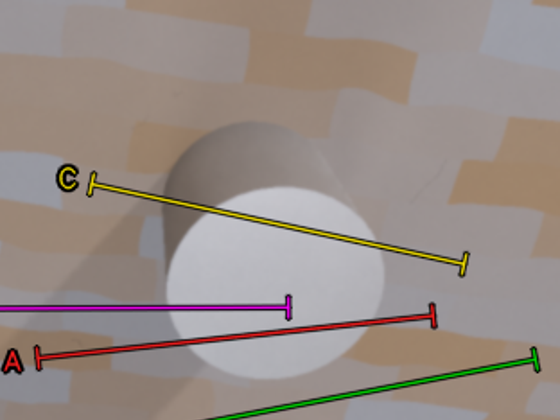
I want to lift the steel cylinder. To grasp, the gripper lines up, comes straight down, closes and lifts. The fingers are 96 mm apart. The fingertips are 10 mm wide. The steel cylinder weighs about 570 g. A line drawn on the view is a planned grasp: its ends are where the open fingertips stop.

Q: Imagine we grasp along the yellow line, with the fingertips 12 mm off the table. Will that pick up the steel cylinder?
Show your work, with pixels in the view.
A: Open fingertips: (91, 184) and (464, 264)
Way in: clear.
The fingers overlap it by 34 mm from their tips.
Width at the pads: 44 mm
Once gripped, the pads press on it head-on.
Weight: about 570 g
Center of mass: (260, 242), 2 mm horizontally from the middle of where it's gripped
The pads can hold that.
Answer: Yes.
